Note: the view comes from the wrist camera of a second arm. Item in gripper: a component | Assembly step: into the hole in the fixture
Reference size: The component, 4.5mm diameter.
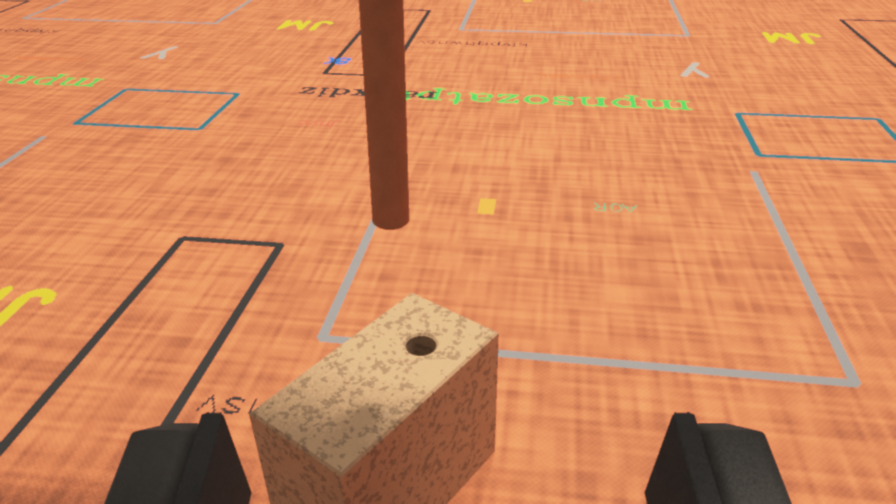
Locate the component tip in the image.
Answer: (390, 221)
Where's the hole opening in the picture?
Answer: (420, 344)
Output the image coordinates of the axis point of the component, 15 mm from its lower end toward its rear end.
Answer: (385, 103)
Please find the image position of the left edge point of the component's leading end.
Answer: (372, 222)
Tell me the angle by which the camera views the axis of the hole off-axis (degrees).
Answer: 49°
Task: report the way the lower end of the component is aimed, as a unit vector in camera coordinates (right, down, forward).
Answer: [-0.01, 0.83, 0.55]
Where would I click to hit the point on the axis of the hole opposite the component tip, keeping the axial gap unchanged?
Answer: (413, 178)
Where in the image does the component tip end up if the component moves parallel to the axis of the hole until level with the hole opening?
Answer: (402, 396)
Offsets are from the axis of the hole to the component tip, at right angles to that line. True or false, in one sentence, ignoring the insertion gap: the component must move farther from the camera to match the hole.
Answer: True, it must move farther from the camera.
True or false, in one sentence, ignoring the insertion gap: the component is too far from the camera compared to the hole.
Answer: False, it is not too far from the camera.
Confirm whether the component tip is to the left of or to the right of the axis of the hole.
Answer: Left
